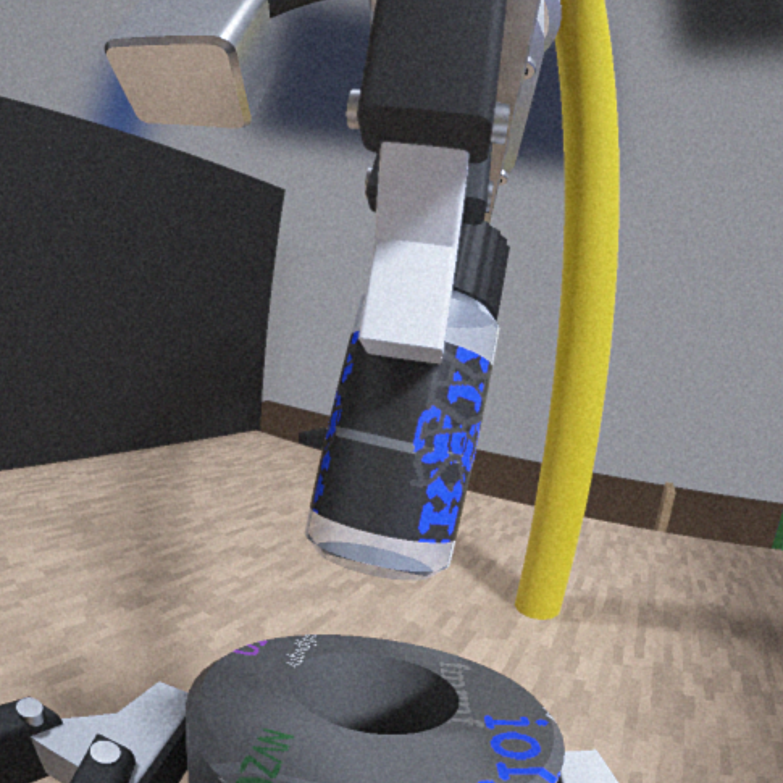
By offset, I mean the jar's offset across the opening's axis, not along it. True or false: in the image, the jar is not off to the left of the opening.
False
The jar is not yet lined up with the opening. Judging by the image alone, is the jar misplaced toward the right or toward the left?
Toward the left
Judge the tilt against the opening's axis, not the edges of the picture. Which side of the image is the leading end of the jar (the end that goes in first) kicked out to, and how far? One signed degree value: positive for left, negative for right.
4°
